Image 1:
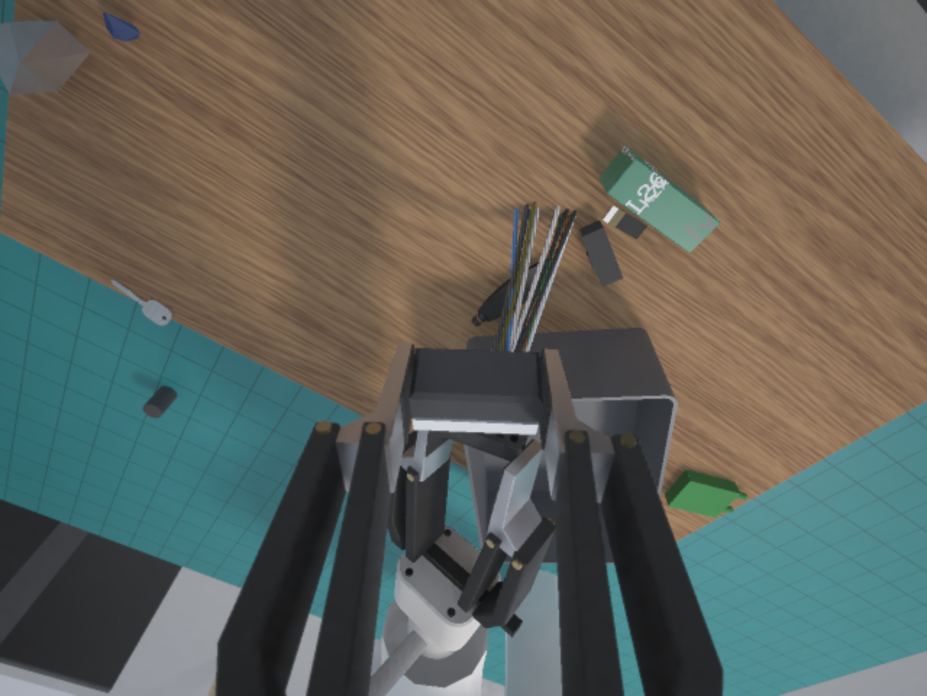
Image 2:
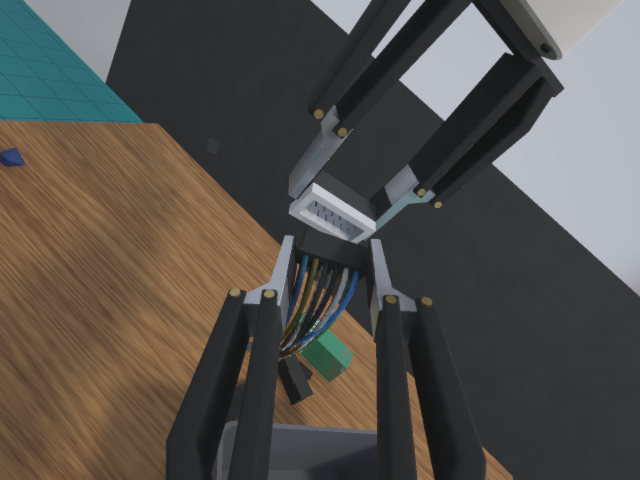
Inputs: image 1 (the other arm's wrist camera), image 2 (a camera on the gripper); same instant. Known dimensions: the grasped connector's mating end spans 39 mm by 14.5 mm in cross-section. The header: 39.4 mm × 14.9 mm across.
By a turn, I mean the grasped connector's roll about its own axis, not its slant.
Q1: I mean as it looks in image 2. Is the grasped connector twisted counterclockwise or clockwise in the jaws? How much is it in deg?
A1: 19° clockwise

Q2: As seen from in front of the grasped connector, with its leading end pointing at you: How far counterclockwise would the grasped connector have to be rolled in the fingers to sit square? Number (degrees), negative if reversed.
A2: -19

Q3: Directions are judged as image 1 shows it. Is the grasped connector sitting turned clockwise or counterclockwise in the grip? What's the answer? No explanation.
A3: Counterclockwise

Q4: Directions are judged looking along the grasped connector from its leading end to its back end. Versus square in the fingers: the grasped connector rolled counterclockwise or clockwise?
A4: Counterclockwise
